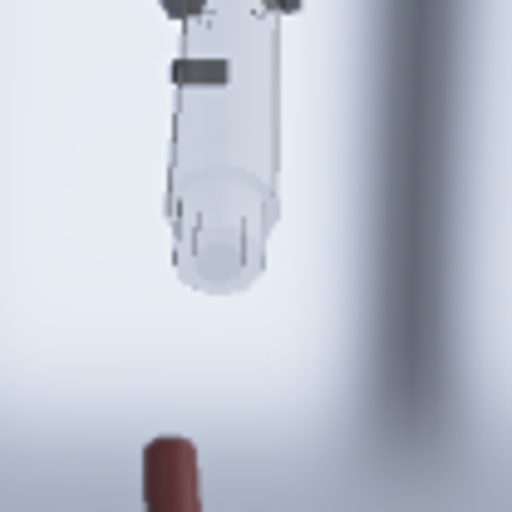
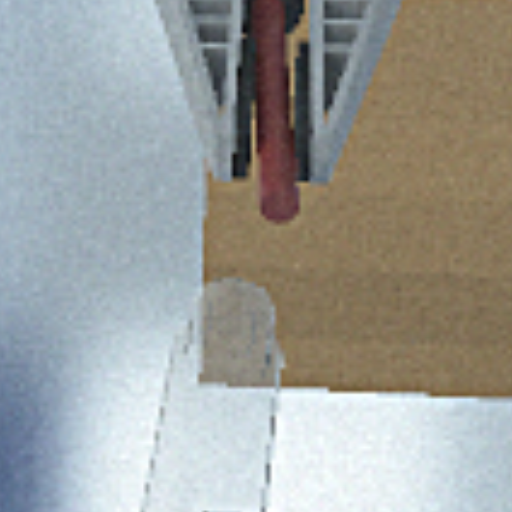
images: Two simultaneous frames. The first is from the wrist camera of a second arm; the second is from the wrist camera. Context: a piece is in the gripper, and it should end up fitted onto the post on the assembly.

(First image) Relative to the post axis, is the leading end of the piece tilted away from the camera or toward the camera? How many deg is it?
1° toward
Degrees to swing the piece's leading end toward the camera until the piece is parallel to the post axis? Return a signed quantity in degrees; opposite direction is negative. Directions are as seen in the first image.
-1
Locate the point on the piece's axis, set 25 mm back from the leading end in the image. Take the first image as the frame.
[226, 124]
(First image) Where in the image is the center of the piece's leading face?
[219, 263]
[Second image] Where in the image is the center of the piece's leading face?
[233, 309]
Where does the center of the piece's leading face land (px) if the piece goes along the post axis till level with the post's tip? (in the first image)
[237, 435]
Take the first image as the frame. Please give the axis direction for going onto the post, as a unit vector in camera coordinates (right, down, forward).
[0.04, 0.69, -0.72]
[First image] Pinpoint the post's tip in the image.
[169, 453]
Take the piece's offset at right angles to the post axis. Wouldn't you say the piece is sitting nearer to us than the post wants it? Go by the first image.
Yes
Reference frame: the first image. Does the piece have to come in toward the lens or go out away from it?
out
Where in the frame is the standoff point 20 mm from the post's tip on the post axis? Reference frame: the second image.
[285, 300]
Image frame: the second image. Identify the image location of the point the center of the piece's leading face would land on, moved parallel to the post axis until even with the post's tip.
[230, 193]
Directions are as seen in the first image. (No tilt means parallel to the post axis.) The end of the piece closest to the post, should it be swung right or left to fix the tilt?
It should be swung right.
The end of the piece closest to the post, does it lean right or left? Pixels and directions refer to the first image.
It leans left.
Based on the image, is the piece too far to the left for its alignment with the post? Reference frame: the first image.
No
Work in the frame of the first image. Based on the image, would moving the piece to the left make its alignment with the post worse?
No
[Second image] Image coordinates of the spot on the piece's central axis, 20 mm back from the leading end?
[216, 423]
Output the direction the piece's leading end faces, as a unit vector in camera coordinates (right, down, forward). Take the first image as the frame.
[-0.06, 0.68, -0.73]
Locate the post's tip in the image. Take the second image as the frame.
[279, 207]
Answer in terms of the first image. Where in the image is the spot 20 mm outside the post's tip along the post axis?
[160, 310]
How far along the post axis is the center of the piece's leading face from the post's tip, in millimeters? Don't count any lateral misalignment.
24.6 mm
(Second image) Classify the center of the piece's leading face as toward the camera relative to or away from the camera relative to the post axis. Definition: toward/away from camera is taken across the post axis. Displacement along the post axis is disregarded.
toward
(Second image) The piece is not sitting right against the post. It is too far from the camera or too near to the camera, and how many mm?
Too near to the camera, by 2.5 mm.
